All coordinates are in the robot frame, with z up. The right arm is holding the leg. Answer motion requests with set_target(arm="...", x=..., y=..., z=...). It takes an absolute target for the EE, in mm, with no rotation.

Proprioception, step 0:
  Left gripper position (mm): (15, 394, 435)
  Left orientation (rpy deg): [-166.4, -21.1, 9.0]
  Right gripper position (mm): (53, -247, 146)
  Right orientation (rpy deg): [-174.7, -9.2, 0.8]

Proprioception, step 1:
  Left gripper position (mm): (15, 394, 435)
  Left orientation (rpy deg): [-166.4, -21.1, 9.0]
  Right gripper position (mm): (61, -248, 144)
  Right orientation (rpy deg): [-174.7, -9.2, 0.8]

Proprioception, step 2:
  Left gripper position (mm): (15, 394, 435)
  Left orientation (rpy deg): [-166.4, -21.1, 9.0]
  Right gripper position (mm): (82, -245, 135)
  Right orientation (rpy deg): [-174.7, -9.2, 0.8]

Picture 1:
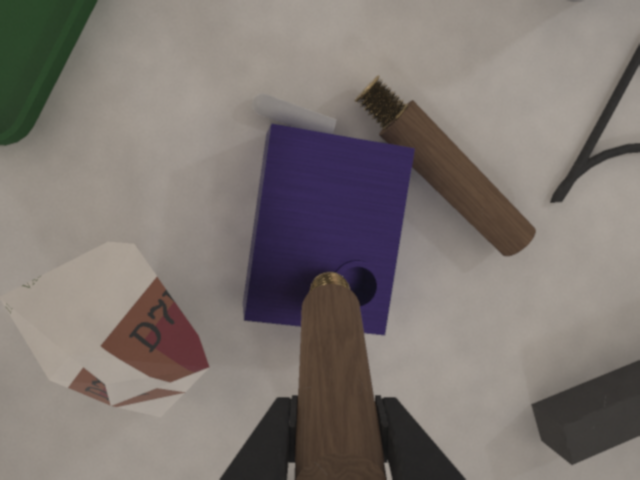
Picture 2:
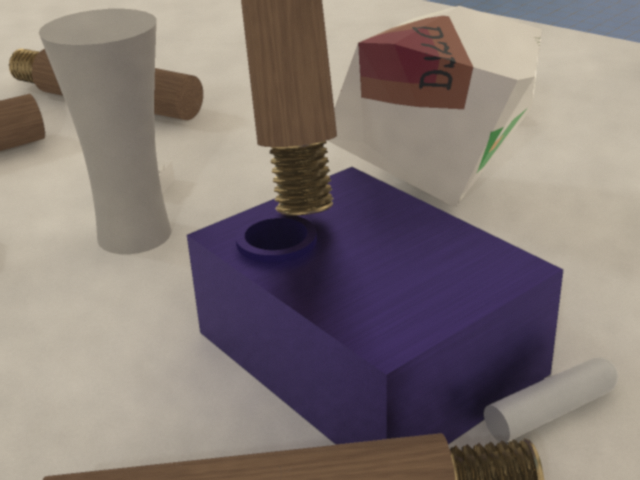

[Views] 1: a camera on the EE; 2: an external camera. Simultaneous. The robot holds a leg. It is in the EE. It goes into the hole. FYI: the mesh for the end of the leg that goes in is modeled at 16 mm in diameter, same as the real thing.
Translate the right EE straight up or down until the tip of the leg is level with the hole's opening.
set_target(arm="right", x=82, y=-245, z=133)

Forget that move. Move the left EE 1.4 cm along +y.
set_target(arm="left", x=15, y=408, z=435)

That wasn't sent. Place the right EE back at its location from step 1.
set_target(arm="right", x=61, y=-248, z=144)
